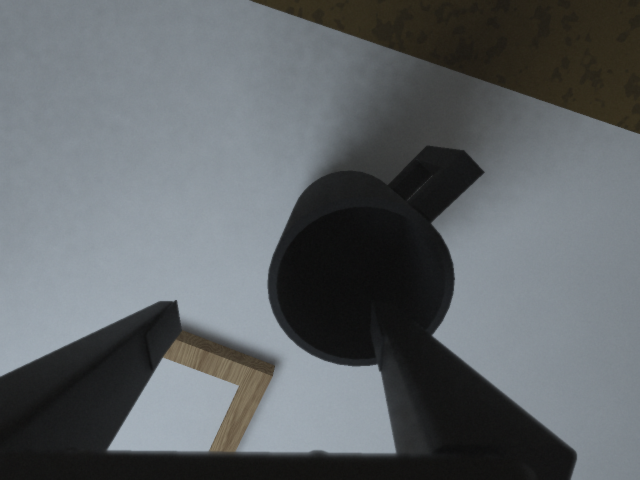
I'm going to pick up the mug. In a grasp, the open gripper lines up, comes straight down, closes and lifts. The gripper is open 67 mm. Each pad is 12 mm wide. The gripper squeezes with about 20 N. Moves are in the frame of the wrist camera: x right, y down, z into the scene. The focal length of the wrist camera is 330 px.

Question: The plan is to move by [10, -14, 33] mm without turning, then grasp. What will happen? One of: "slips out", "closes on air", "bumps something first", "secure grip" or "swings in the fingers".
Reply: secure grip

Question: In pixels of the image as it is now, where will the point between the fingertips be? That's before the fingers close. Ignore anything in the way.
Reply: [306, 268]

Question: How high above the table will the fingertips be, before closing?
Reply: 60 mm

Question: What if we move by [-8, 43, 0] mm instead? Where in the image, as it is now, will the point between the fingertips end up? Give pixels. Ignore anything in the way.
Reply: [251, 438]

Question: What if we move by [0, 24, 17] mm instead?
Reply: [280, 365]
